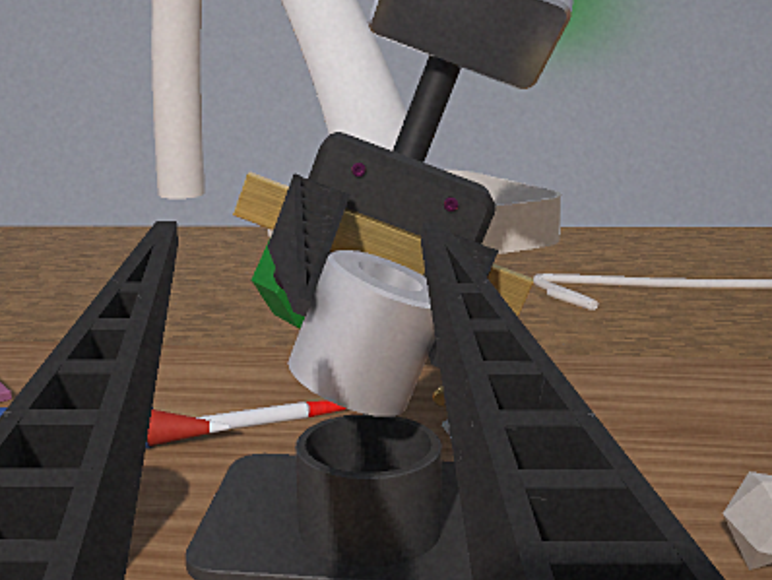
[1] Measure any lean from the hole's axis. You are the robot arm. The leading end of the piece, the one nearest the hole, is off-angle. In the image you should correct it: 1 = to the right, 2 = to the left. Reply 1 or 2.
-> 1
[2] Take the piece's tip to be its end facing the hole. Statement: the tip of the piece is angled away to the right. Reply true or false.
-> false
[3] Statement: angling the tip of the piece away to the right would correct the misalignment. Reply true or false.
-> true
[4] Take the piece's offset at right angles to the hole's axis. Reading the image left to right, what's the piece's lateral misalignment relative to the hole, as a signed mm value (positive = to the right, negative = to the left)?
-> -5.0 mm
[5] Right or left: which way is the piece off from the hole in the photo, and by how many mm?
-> Left, 5.0 mm
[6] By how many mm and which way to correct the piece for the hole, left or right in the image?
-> 5.0 mm right
